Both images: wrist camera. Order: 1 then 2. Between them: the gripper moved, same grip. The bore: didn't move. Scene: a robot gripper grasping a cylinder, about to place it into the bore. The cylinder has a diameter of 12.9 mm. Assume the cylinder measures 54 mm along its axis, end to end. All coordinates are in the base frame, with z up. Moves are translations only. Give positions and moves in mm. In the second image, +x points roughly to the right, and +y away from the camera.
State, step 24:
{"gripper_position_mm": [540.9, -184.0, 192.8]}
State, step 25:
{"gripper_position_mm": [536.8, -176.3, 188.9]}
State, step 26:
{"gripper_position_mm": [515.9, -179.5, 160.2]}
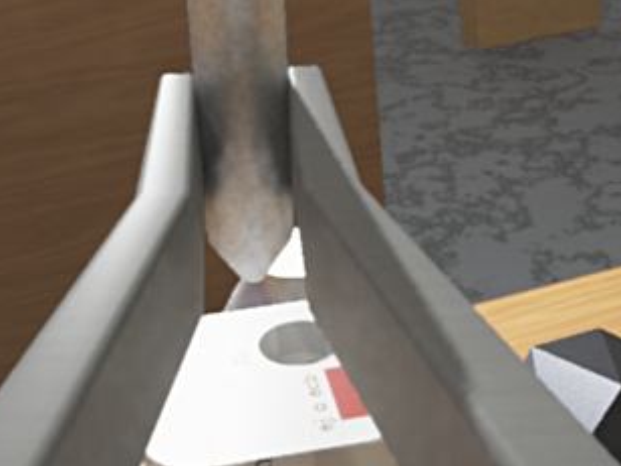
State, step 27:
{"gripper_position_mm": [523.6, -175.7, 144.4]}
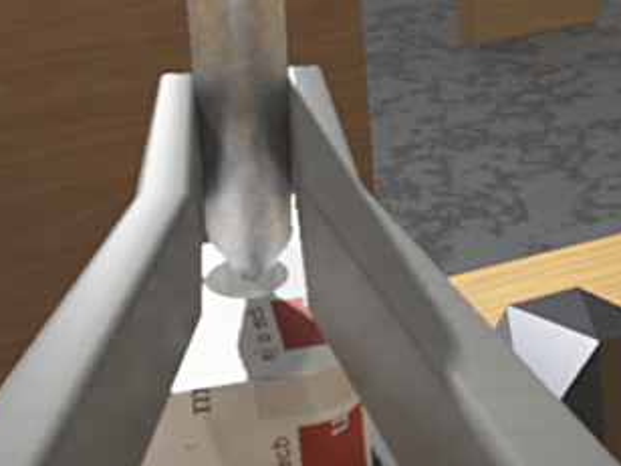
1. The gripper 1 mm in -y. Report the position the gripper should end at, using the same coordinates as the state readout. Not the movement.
[523.6, -176.7, 144.4]
